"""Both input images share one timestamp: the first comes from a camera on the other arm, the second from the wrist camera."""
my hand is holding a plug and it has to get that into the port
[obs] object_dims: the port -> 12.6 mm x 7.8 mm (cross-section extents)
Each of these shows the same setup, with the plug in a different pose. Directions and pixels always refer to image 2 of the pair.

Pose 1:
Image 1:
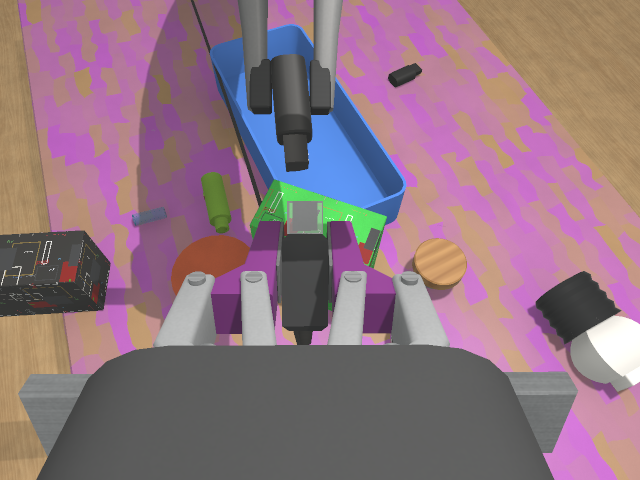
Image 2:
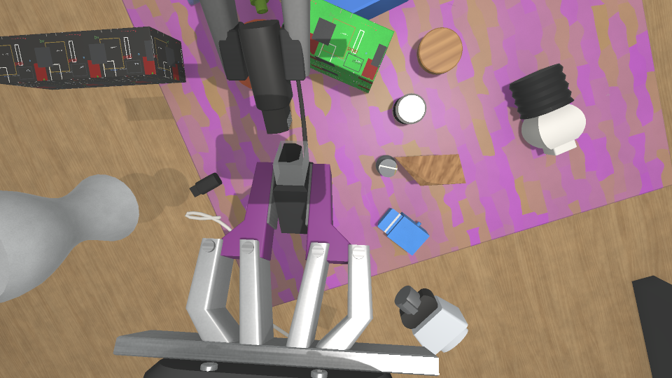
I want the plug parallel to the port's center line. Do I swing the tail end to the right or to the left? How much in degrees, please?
Right, 3°

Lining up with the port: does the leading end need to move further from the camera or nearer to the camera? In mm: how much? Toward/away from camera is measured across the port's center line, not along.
Nearer, 1.3 mm

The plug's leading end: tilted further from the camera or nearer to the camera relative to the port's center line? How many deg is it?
Nearer, 8°

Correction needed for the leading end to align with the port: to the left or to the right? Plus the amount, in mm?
Right, 2.4 mm

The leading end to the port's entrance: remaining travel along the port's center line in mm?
11.4 mm

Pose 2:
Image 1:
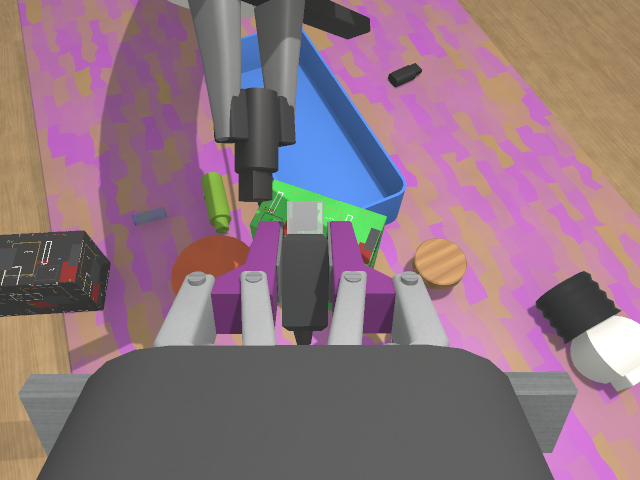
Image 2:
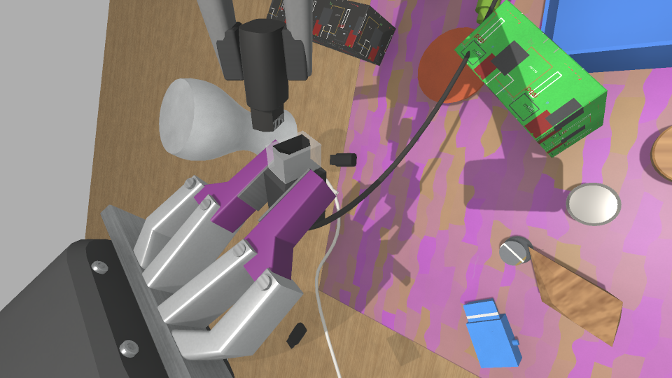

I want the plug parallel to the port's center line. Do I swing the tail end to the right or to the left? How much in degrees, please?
Left, 2°

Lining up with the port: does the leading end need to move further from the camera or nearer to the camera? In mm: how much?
Nearer, 14.0 mm

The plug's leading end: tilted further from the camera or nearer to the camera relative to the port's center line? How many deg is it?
Nearer, 1°

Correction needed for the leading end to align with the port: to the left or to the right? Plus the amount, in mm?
Right, 7.9 mm

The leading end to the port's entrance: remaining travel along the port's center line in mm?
0.3 mm

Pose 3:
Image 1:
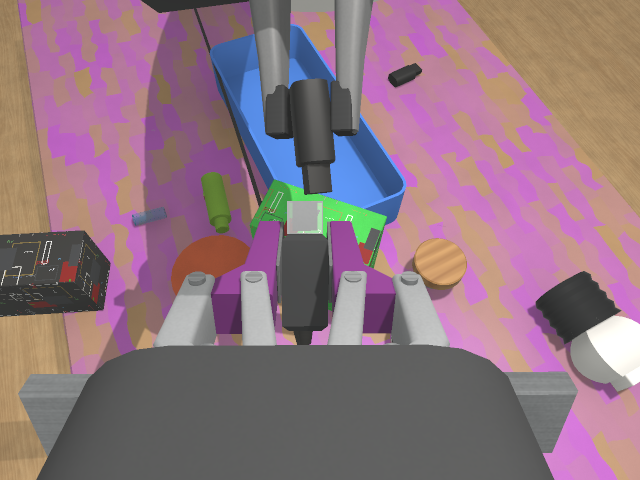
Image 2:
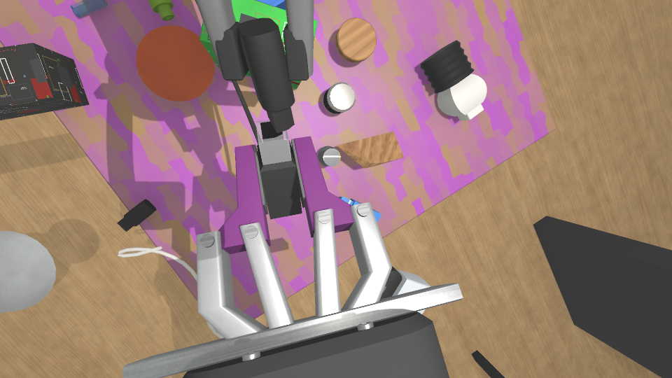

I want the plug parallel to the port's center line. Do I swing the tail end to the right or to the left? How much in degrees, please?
Right, 5°

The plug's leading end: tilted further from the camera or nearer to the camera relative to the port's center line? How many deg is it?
Further, 3°

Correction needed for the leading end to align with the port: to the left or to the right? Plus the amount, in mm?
Left, 4.3 mm

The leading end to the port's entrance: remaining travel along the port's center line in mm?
2.7 mm

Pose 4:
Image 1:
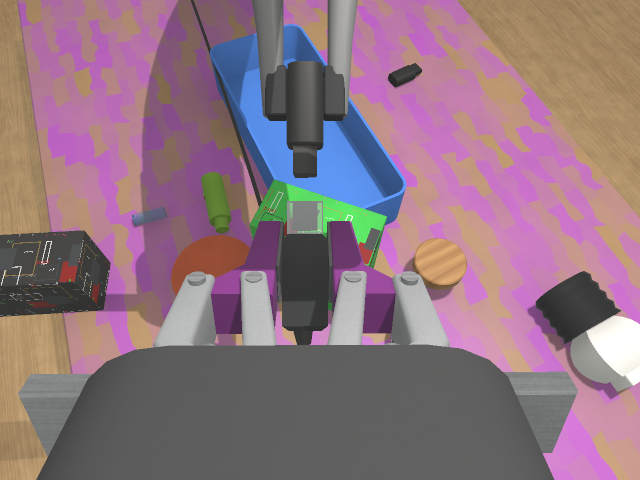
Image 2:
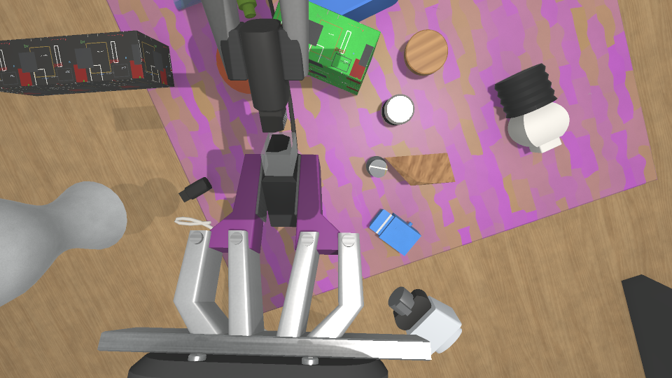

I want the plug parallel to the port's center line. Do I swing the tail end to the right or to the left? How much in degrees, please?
0°

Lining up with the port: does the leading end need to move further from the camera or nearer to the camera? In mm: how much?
0.0 mm

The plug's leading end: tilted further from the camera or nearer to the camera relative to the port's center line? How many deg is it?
0°

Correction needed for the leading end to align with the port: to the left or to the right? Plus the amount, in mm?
0.0 mm

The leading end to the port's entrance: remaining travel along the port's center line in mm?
8.4 mm

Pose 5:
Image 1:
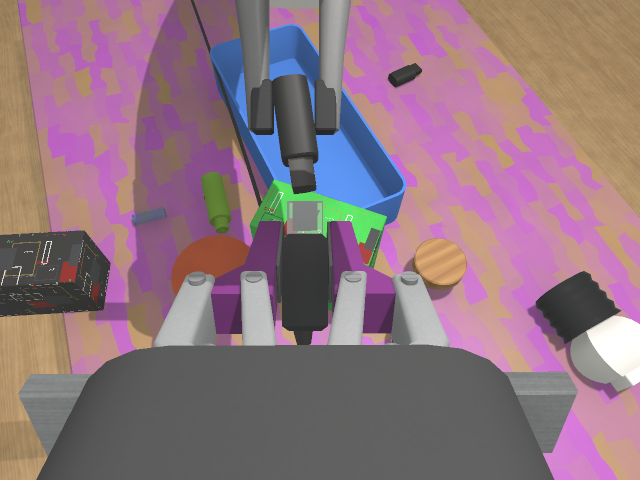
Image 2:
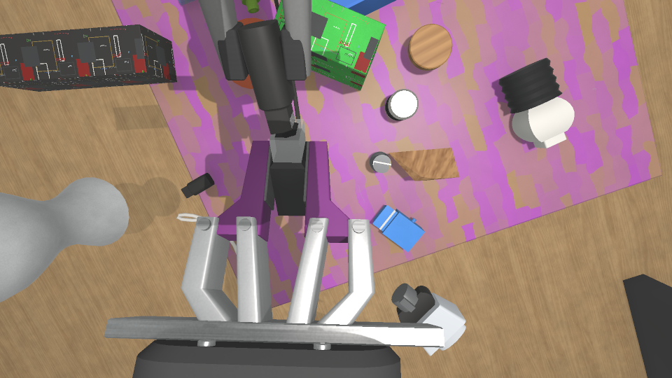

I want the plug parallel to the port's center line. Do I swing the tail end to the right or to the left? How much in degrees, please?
Right, 6°

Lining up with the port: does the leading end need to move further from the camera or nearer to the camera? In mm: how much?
Further, 4.2 mm

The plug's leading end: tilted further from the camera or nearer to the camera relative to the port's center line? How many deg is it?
Nearer, 8°

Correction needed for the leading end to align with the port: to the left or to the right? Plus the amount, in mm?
Right, 1.1 mm

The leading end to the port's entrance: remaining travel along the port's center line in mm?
3.7 mm
